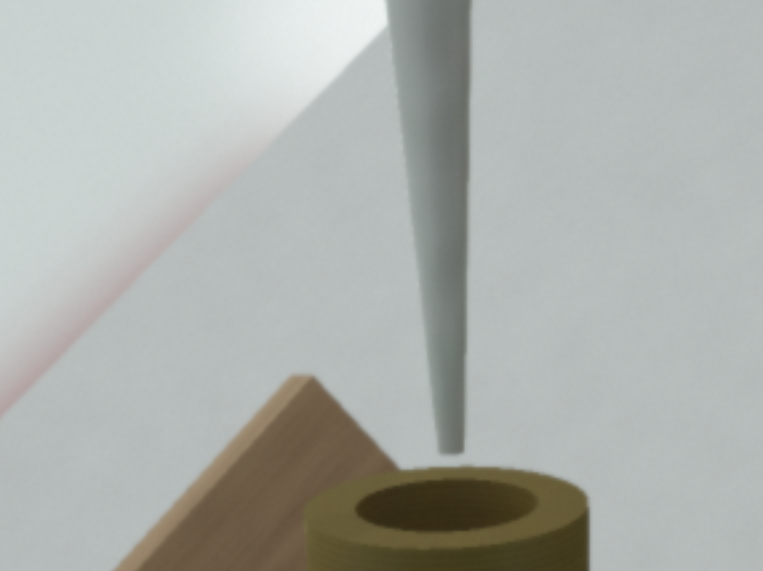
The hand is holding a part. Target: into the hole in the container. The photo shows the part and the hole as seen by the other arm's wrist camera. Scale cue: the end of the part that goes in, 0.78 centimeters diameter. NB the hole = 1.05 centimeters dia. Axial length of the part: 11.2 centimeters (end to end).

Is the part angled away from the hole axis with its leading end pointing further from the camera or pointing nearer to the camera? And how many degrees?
Nearer, 1 deg
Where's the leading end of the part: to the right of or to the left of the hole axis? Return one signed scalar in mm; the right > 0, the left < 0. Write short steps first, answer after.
Leading end at (451, 451), hole at (447, 504)
Gap along the axis ≈ 2.7 mm
Pushed straight in, it lands at (453, 496)
Its miss has a component of 6.3 px to the right
Scale that way ≈ 17.35 px/mm
Offset = 6.3 / 17.35 = 0.4 mm
Final answer: 0.4
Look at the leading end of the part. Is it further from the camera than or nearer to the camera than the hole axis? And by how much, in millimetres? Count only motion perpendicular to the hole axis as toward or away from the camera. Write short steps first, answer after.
Leading end at (451, 451), hole at (447, 504)
Gap along the axis ≈ 2.7 mm
Pushed straight in, it lands at (453, 496)
Its miss has a component of 8.0 px further from the camera
Scale that way ≈ 4.92 px/mm
Offset = 8.0 / 4.92 = 1.6 mm
Final answer: Further, 1.6 mm
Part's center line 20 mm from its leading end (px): (433, 97)
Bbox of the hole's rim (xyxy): [355, 479, 538, 532]
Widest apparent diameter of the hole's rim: 183 px
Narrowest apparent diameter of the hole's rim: 52 px
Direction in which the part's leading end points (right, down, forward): [0.02, 0.96, 0.28]
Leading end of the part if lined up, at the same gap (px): (445, 459)
